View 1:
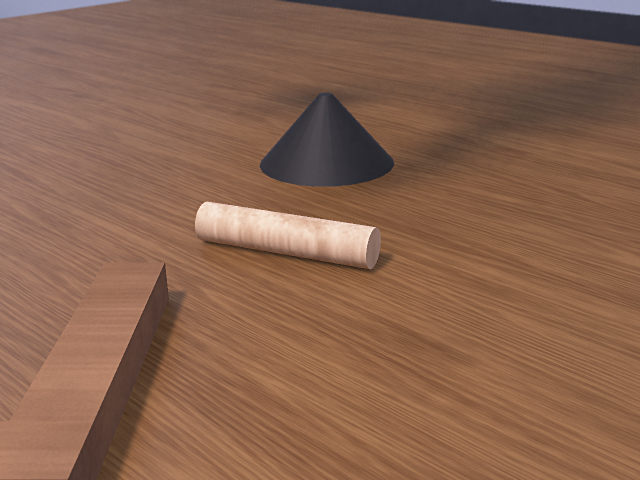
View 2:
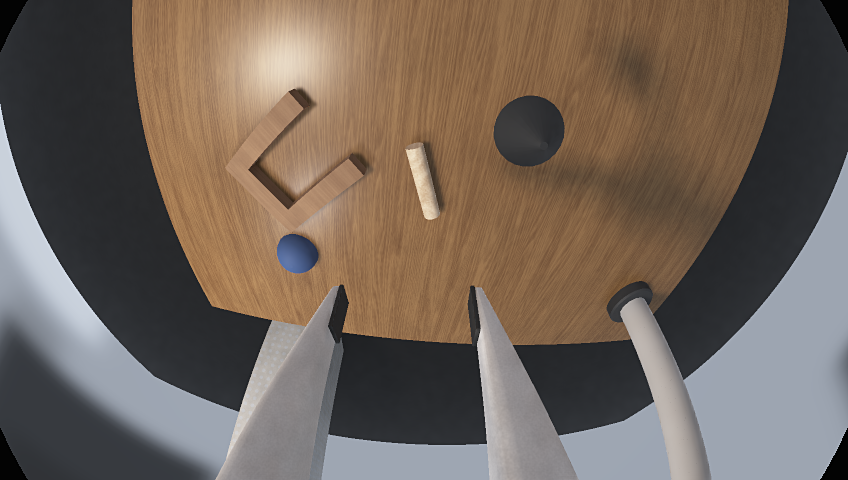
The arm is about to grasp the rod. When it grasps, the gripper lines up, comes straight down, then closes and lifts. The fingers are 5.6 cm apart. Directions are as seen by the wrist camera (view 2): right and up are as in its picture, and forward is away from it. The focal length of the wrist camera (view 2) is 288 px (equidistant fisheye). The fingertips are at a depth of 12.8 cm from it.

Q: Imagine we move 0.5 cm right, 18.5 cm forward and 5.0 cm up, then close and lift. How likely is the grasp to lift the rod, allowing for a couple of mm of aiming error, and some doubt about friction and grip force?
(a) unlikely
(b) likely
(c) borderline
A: a

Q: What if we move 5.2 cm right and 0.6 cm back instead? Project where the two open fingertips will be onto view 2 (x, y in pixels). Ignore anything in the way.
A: (461, 296) and (577, 291)

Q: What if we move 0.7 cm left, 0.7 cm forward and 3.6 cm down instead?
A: (341, 359) and (451, 362)
